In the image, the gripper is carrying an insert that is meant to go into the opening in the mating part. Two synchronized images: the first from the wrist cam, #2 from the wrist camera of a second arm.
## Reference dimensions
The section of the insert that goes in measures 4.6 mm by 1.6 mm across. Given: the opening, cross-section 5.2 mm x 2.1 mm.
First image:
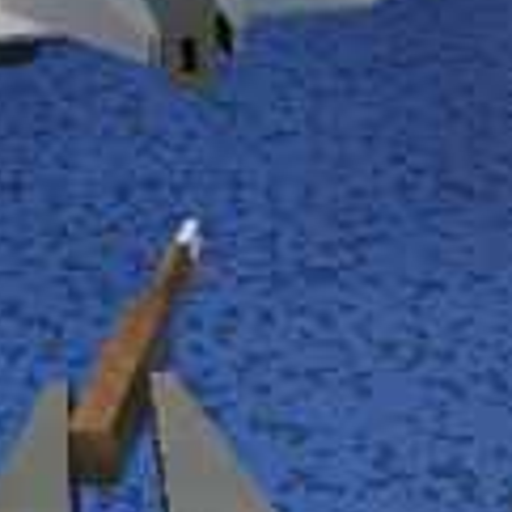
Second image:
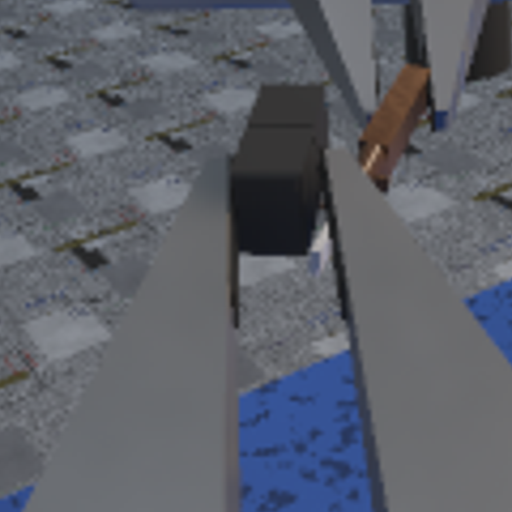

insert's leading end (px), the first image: (194, 231)
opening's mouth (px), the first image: (189, 56)
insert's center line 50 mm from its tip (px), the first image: (123, 391)
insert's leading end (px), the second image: (314, 263)
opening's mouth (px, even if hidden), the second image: (296, 121)
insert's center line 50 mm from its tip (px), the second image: (396, 119)
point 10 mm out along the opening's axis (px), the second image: (306, 88)
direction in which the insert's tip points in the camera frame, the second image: [-0.36, 0.39, -0.85]
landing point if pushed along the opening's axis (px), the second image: (309, 288)
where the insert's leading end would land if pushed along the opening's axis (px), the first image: (194, 216)
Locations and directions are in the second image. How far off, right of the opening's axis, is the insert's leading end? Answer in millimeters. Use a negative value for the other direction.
7.5
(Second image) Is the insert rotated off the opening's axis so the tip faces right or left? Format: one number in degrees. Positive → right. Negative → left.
-10
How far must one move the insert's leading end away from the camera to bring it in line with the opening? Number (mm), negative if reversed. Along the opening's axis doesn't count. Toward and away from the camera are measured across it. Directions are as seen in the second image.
-26.8
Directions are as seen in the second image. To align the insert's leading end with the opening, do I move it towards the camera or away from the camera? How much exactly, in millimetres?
towards, 26.8 mm
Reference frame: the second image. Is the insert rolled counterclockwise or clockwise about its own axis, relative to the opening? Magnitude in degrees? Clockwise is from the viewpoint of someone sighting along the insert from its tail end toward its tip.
Hard to tell from this view: probably between 20° clockwise and 15° counterclockwise. I'd look again from closer, or from another side.
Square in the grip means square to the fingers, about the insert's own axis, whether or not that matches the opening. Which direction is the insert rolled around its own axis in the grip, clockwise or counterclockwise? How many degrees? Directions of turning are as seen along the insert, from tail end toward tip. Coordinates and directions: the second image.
Unclear from this view: somewhere between 22° clockwise and 13° counterclockwise. A closer look or another angle would help.
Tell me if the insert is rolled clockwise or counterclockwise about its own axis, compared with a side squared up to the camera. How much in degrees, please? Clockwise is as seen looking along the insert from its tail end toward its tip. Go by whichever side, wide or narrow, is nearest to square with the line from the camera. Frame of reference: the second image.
Can't tell exactly from this view: probably between 48° clockwise and 13° clockwise. A closer look or another angle would help.
